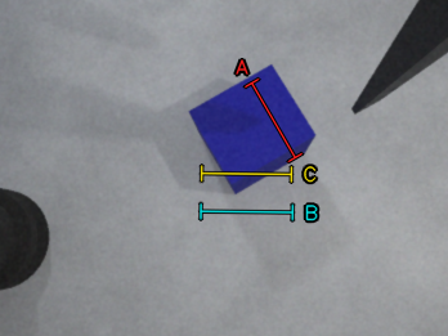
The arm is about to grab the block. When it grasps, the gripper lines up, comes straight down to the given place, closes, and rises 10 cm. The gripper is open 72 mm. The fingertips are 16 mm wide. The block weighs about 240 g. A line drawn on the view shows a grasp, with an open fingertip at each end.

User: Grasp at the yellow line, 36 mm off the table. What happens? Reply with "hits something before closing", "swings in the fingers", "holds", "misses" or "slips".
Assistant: slips
